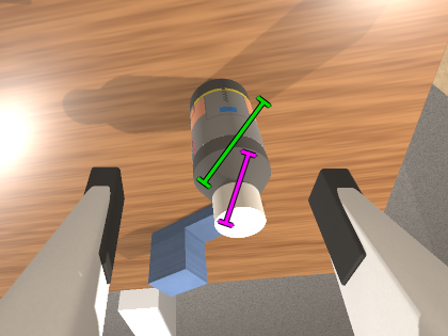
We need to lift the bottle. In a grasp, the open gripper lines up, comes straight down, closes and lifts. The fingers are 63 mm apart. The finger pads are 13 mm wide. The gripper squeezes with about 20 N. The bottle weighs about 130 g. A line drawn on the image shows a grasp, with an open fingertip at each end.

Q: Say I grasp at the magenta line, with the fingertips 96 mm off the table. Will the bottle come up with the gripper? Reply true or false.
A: true
